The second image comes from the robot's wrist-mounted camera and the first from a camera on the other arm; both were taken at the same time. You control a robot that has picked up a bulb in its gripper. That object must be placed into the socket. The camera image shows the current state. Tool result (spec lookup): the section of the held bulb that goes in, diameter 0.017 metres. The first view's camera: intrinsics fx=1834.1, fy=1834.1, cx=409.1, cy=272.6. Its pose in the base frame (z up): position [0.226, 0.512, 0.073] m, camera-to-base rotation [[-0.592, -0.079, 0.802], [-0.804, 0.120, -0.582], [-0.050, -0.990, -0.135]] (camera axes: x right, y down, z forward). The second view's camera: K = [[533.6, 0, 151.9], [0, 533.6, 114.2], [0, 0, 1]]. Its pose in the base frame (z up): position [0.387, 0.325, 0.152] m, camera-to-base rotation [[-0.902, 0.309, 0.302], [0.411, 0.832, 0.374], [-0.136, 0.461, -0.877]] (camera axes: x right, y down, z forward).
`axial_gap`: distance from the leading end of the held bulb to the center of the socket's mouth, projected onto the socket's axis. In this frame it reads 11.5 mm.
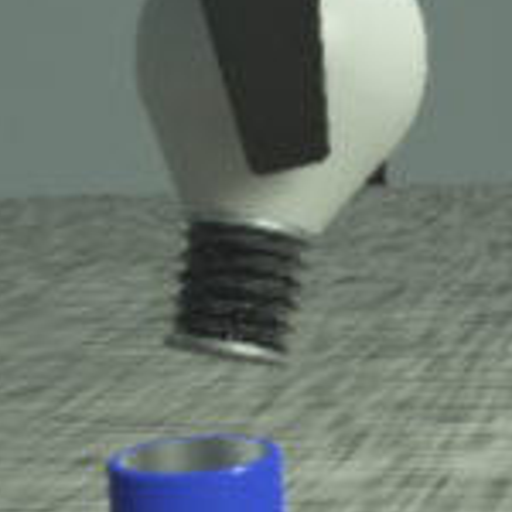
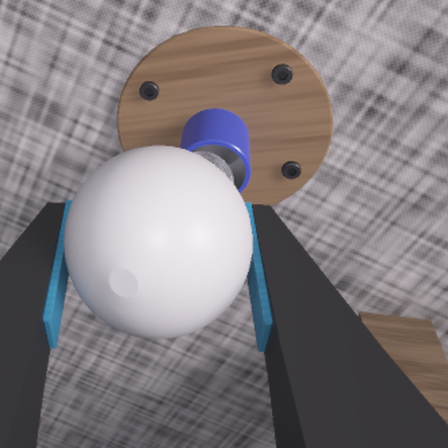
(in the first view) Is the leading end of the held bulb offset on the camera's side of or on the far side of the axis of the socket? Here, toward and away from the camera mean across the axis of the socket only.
far side
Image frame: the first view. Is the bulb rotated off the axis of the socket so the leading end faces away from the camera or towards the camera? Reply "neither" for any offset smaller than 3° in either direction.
towards
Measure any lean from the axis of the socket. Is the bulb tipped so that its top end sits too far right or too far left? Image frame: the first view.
right
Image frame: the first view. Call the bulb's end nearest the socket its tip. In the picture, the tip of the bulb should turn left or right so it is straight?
right
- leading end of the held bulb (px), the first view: (225, 356)
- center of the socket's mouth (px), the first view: (193, 454)
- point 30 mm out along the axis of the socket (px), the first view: (176, 213)
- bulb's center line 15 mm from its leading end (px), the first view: (247, 239)
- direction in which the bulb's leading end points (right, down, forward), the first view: [-0.17, 0.98, -0.12]
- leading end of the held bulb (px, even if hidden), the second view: (203, 179)
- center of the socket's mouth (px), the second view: (213, 172)
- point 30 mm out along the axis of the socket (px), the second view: (208, 241)
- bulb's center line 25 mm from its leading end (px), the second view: (177, 213)
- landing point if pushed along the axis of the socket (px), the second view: (205, 157)
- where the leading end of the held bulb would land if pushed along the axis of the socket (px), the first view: (231, 446)
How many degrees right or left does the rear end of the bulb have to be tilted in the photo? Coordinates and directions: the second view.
11.7° right.
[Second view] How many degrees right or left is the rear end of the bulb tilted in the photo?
11.7° left.
